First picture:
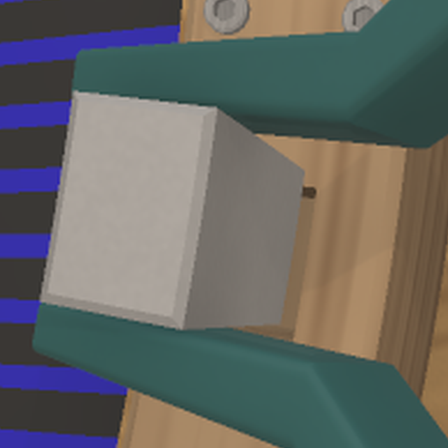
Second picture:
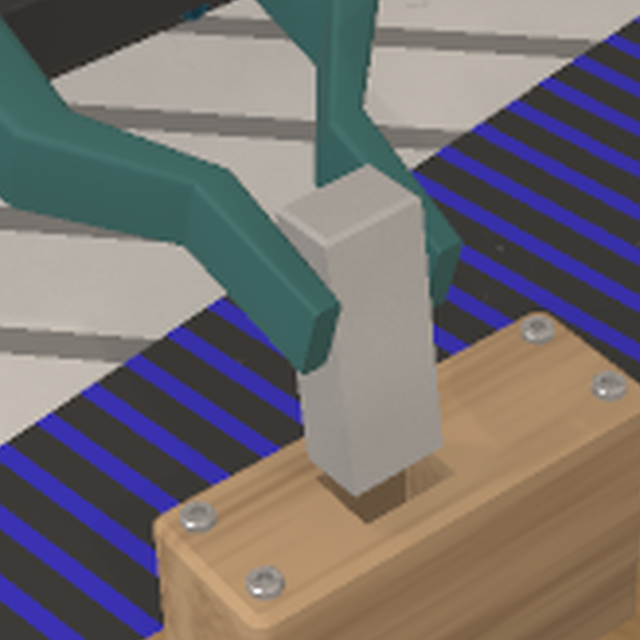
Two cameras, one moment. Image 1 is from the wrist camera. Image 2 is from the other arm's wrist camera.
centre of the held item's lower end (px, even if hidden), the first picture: (243, 239)
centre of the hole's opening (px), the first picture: (254, 257)
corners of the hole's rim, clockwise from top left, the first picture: (214, 174), (316, 187), (292, 343), (191, 324)
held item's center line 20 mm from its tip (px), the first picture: (201, 227)
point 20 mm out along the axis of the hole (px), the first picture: (197, 250)
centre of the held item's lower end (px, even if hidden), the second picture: (375, 456)
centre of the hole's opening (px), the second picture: (385, 475)
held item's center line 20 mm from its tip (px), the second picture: (363, 347)
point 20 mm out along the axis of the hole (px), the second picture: (383, 373)
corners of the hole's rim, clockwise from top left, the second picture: (315, 478), (404, 428), (456, 473), (366, 525)
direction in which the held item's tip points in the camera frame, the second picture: [0.10, 0.78, 0.62]
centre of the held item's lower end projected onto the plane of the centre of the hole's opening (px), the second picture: (376, 481)
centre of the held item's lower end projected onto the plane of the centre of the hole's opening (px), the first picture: (256, 241)
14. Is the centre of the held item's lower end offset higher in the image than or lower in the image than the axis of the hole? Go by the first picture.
higher
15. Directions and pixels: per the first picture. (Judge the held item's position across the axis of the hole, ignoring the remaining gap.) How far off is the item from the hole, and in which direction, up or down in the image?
1.7 mm up
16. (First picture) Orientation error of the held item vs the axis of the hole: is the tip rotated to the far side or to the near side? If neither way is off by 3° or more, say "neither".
far side
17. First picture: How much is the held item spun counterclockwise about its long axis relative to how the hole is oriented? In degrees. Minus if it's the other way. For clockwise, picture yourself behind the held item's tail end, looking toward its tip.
0
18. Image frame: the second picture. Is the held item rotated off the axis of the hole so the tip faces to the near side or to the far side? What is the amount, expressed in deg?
near side, 3°
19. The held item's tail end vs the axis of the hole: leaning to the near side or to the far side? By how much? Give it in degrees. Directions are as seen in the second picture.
far side, 3°
